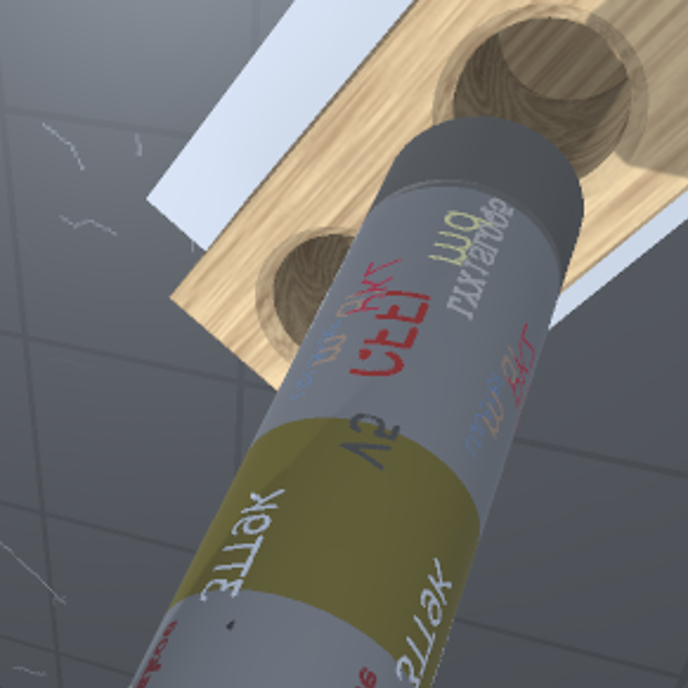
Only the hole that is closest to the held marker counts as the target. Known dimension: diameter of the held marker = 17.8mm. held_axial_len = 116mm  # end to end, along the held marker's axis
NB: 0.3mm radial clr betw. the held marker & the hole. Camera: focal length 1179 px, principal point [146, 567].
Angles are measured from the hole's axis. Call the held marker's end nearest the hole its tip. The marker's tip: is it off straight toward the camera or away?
Toward, by 10°.
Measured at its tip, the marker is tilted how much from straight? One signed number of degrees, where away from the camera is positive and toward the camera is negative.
-10°
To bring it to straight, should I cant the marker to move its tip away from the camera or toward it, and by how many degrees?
Tip away from the camera, 10°
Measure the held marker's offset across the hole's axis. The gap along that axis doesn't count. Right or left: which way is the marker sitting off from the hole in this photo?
left
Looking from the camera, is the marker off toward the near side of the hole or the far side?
Near side
